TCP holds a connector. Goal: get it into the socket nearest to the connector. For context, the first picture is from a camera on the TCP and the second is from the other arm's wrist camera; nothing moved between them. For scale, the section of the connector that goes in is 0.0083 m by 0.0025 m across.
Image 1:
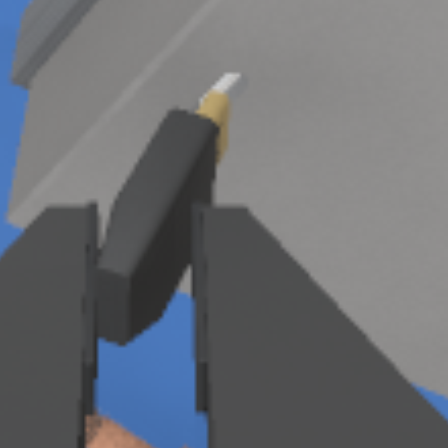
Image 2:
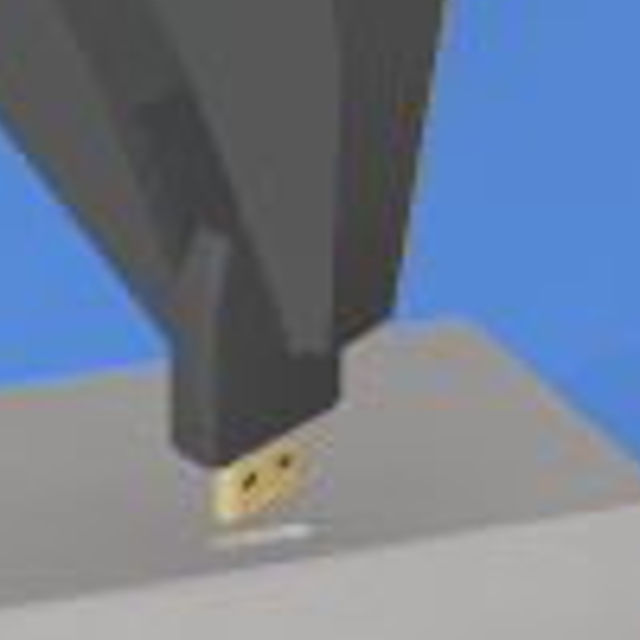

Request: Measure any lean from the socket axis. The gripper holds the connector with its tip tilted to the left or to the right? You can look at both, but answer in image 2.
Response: The tip is tilted to the left.
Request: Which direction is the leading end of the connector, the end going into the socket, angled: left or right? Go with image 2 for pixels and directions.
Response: left
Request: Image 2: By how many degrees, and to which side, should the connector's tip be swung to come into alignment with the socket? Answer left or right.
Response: 5 degrees, right
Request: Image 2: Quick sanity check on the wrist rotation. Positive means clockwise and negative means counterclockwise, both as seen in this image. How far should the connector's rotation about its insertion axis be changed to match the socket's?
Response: 30°
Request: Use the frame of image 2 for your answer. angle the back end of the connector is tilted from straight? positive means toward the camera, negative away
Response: +18°
